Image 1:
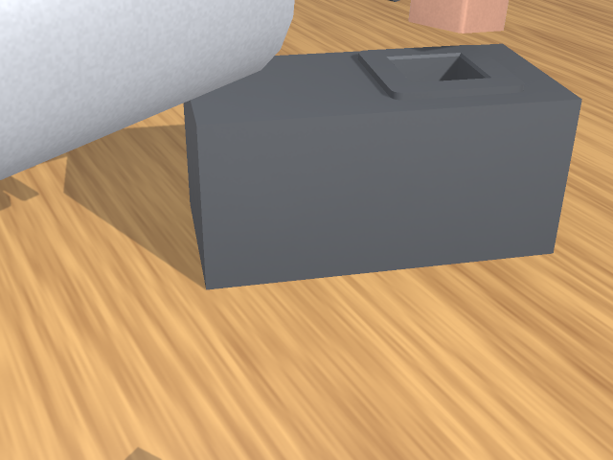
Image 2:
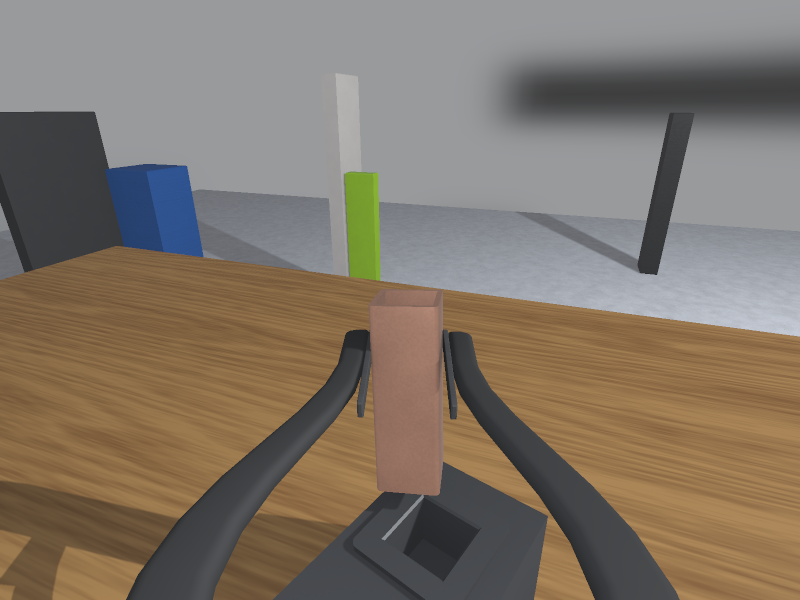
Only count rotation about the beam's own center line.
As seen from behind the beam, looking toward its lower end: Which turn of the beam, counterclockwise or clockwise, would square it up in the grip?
counterclockwise

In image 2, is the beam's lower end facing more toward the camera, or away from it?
away
